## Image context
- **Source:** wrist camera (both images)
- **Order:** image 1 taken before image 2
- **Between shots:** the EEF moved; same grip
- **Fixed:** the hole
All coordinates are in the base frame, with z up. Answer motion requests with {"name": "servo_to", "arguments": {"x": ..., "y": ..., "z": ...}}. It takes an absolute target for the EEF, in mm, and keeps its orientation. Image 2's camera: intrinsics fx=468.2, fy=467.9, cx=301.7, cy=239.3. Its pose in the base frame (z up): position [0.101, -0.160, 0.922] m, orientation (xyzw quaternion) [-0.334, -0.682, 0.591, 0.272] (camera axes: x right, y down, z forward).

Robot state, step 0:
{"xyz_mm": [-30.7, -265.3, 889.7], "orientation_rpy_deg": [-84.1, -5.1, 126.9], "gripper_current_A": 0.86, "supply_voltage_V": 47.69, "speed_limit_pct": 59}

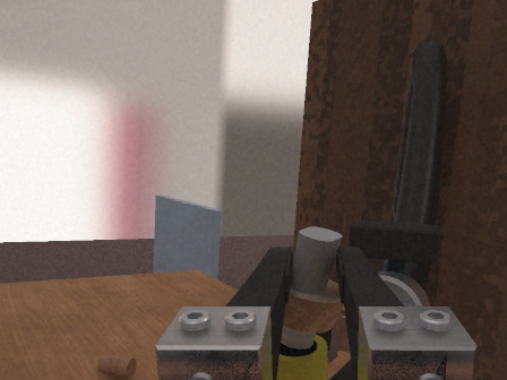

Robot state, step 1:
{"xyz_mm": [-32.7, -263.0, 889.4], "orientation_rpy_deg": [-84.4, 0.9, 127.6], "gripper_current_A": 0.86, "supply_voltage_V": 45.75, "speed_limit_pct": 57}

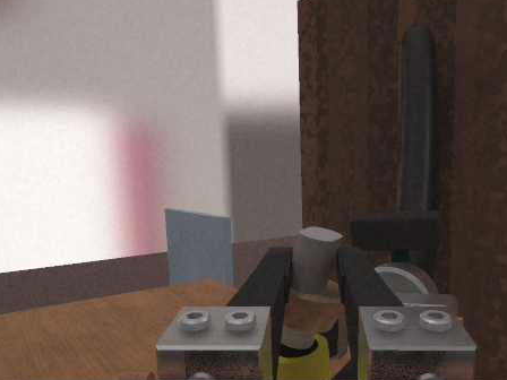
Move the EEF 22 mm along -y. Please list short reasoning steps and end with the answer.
Now at [-32.7, -263.0, 889.4]
Move by [0.0, -22.0, 0.0]
x: -32.7 + 0.0 = -32.7
y: -263.0 - 22.0 = -285.0
z: 889.4 + 0.0 = 889.4
So: {"name": "servo_to", "arguments": {"x": -32.7, "y": -285.0, "z": 889.4}}
